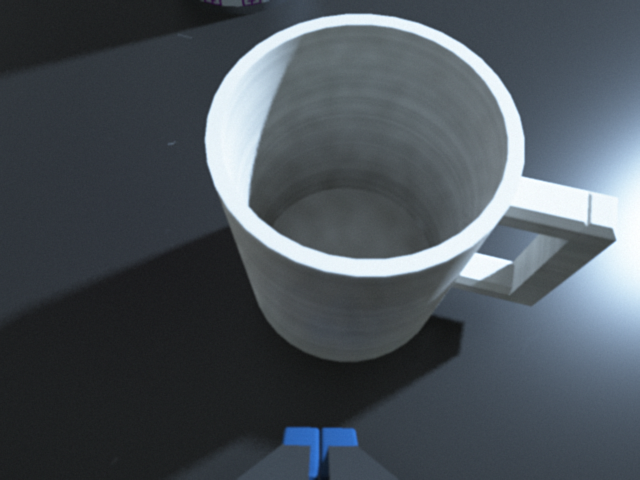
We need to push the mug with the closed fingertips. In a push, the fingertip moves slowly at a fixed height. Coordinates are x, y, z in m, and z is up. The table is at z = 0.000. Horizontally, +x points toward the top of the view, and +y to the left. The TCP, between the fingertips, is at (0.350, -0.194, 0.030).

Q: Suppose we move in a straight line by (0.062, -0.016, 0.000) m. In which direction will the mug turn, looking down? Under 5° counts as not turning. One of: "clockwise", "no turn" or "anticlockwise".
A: no turn

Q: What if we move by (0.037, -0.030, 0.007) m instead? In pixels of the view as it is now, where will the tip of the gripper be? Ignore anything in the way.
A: (419, 308)

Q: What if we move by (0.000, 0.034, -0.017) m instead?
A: (209, 444)
